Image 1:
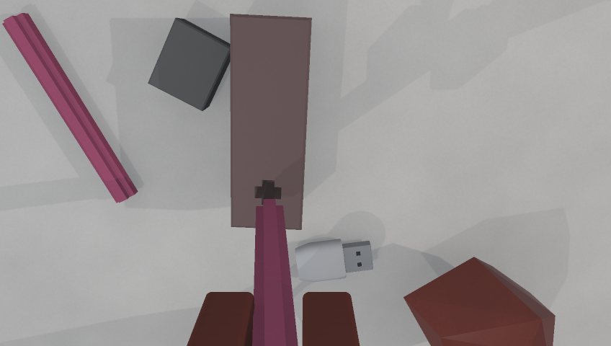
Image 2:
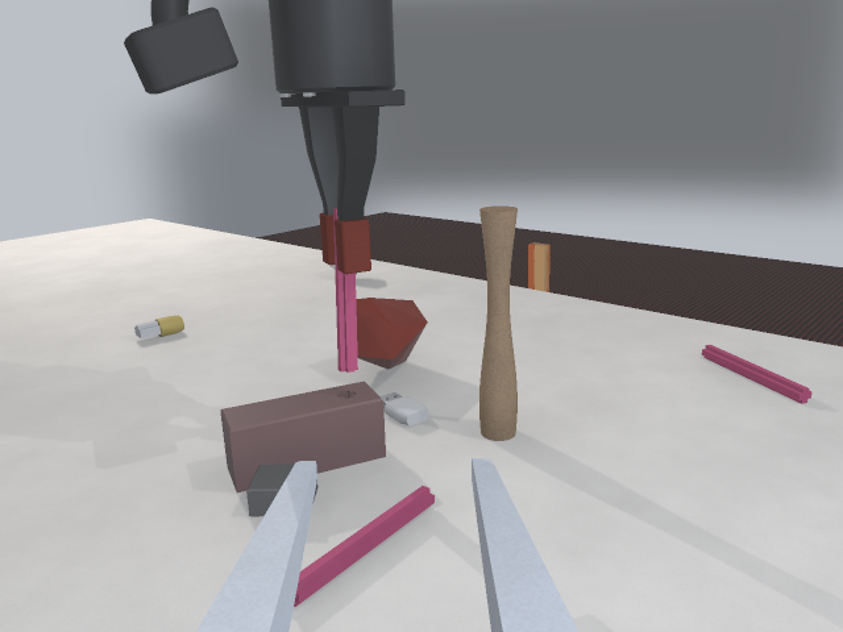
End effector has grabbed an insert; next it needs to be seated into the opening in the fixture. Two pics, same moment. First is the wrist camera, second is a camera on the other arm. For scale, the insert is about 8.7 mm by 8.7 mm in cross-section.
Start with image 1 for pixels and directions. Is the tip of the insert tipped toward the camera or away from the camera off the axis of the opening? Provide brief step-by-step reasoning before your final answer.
Tip at [269, 211]
50 mm back along its center line: [273, 312]
If it were straight, that would be at [251, 299]
The difference has a component of 9.5 px away from the camera
At about 4.0 px/mm, that's 9.5 / 4.0 = 2.4 mm
Its tail end leans asin(2.4 / 50) = 3° that way, so its tip points toward the camera
So: Toward

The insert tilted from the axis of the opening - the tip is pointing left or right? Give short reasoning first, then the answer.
Tip at [269, 211]
50 mm back along its center line: [273, 312]
If it were straight, that would be at [251, 299]
The difference has a component of 24.7 px right
At about 4.62 px/mm, that's 24.7 / 4.62 = 5.3 mm
Its tail end leans asin(5.3 / 50) = 6° that way, so its tip points left
So: Left

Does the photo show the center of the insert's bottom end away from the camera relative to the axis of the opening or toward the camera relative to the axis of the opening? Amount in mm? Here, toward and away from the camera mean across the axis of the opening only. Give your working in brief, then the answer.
Image 1: tip at [269, 211], opening at [268, 192]
Image 2: tip at [348, 369], opening at [346, 394]
Let g be the gap along the axis, d the offset away from image 1's camera, and s the offset to the right in image 1
s ≈ 1.9 mm
In image 1 it looks 5.7 mm out along the axis: 0.35 g + 0.94 d - 0.02 s = 5.7
In image 2 it looks 11.6 mm out along the axis: 0.92 g + 0.04 d + 0.4 s = 11.6
Solving: g = 11.7 mm, d = 1.7 mm
So: 1.7 mm away

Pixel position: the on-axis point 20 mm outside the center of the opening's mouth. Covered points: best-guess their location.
[262, 215]

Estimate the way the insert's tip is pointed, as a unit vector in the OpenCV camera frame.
[-0.09, -0.36, 0.93]

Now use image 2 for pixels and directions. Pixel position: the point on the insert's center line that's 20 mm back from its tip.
[346, 329]

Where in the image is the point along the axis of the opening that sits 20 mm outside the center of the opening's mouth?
[344, 355]

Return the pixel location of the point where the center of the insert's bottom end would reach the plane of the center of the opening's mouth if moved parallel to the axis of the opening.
[349, 392]

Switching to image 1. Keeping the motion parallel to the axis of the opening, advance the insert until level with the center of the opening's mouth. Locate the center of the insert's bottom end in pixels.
[272, 198]
